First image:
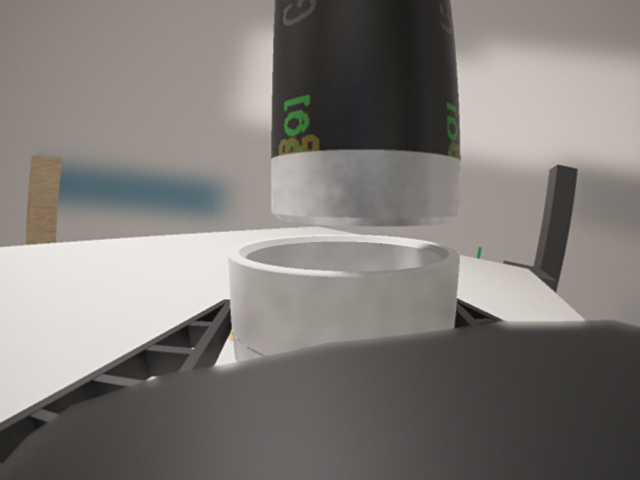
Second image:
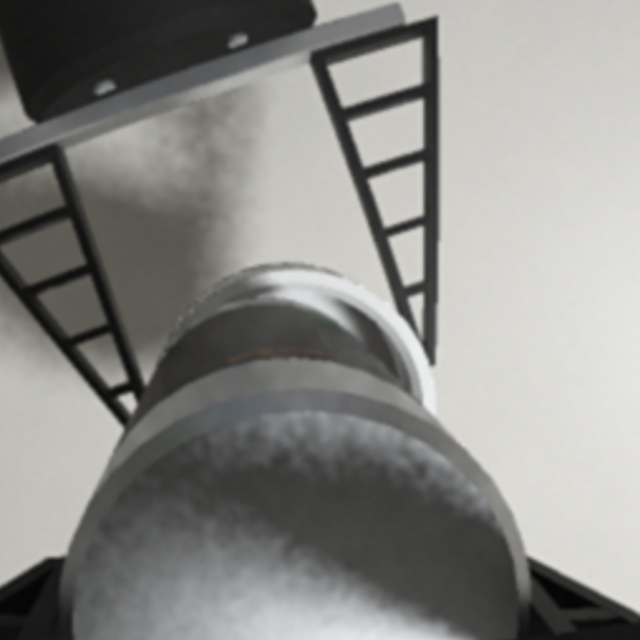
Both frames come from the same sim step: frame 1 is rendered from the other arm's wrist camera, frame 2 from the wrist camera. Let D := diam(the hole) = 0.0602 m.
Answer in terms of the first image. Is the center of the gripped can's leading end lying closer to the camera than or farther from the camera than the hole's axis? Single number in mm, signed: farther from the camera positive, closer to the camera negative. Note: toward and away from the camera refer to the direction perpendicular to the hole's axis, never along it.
-4
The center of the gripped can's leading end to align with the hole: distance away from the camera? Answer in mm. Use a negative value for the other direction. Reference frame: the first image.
+4
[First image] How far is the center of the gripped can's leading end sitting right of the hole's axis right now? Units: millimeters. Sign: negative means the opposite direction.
+6
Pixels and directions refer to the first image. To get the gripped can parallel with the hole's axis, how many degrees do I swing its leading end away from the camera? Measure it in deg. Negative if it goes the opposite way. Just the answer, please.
0
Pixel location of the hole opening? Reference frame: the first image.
(343, 248)
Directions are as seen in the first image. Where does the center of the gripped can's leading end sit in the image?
(365, 218)
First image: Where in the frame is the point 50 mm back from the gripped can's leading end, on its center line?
(364, 54)
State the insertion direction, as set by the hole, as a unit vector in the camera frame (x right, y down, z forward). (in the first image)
[0.00, 0.99, 0.13]
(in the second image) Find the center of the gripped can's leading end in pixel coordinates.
(265, 415)
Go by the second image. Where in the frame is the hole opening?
(293, 415)
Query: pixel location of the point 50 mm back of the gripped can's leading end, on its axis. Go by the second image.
(275, 476)
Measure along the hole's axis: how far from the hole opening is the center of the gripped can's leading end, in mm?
10 mm
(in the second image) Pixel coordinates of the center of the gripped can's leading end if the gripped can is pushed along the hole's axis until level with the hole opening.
(263, 406)
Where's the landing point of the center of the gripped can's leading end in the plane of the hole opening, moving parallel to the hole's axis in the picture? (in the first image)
(365, 250)
